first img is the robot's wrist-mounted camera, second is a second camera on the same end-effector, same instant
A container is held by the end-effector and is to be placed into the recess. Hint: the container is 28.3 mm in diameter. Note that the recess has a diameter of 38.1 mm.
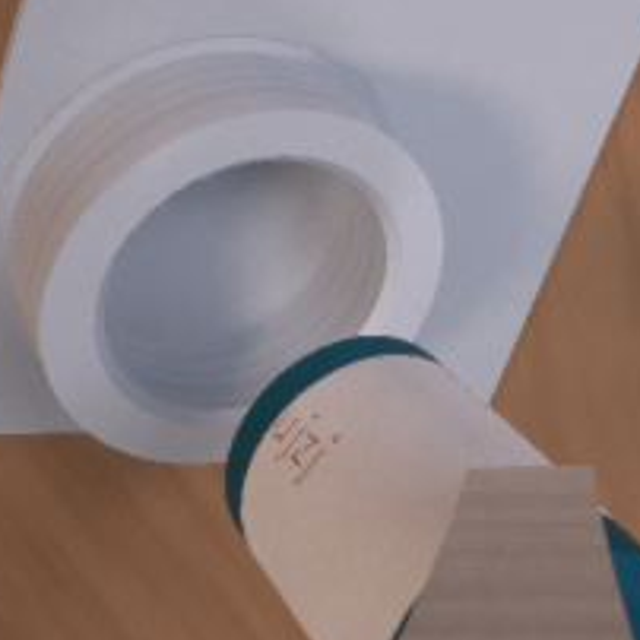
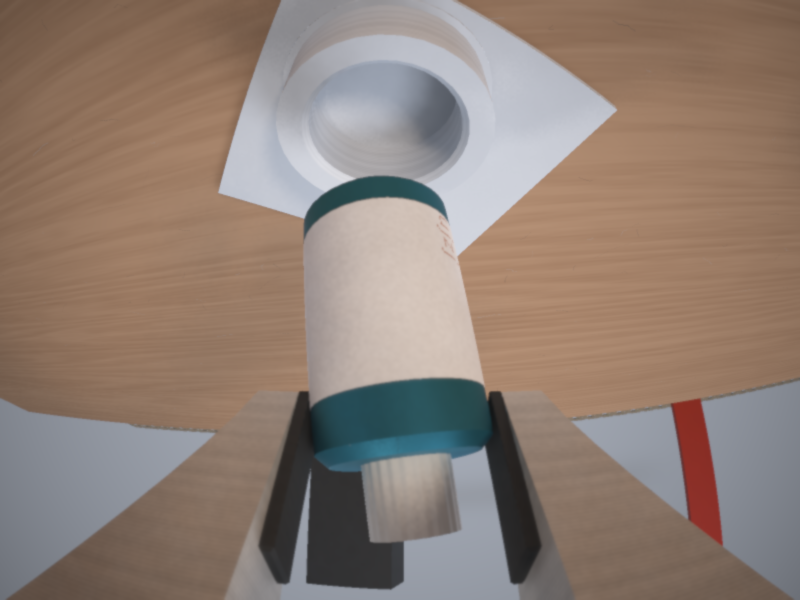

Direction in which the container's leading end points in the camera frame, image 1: [-0.56, -0.31, 0.76]
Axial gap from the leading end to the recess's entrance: 28.3 mm
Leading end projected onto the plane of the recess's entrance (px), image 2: (379, 130)
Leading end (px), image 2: (374, 216)
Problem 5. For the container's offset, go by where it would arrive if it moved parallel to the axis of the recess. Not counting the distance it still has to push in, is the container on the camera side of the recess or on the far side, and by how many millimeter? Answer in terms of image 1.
On the far side, 1.2 mm.
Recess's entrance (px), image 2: (385, 133)
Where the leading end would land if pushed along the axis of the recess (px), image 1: (254, 307)
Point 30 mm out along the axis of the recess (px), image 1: (348, 438)
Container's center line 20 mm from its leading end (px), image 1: (422, 537)
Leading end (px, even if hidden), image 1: (338, 441)
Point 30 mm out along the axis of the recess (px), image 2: (381, 225)
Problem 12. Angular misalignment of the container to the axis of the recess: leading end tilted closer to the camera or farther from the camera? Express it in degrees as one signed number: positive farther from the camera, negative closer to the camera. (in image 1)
+6
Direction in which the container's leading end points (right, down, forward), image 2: [-0.13, -0.89, 0.44]
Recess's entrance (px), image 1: (258, 296)
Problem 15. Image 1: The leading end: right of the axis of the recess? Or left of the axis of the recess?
Left
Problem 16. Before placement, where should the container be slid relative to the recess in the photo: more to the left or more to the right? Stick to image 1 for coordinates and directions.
It should be slid more to the right.
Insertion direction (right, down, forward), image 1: [-0.52, -0.45, 0.73]
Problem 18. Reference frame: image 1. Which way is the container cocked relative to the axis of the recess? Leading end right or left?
Left
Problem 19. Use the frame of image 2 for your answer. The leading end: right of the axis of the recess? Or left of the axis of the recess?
Left
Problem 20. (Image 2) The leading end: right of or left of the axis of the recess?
Left
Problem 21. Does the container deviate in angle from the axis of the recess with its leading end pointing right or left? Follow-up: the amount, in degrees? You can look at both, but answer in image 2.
Left, 8 deg
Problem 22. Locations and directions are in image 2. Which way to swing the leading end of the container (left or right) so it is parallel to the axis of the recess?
Right
